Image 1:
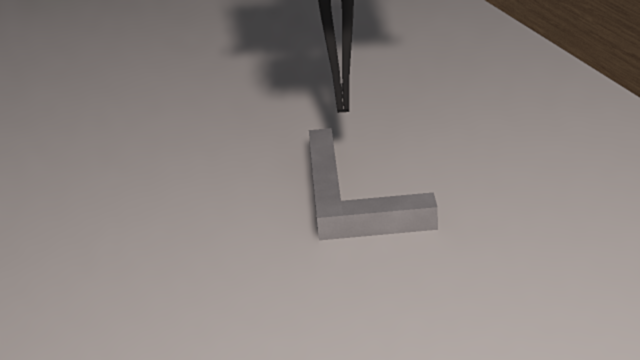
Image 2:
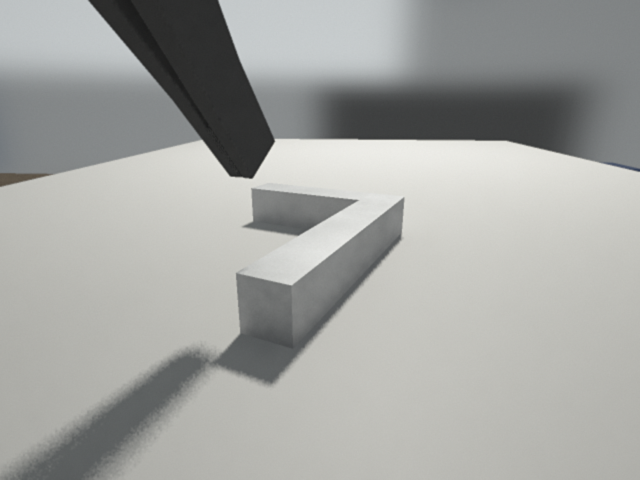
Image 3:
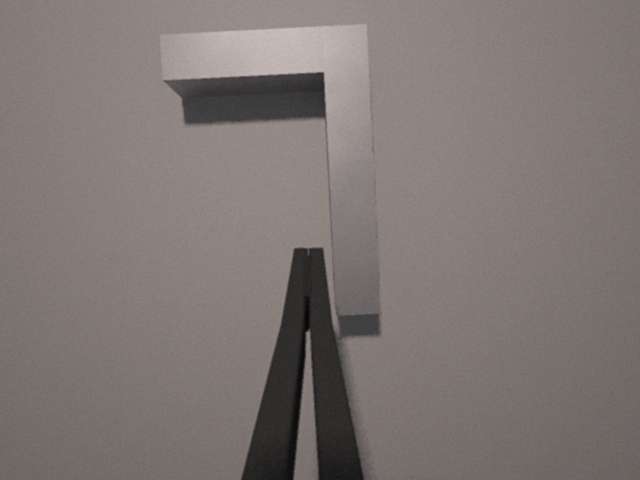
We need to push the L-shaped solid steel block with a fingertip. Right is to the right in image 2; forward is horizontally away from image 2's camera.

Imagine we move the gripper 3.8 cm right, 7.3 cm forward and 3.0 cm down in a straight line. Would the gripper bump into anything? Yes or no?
Yes
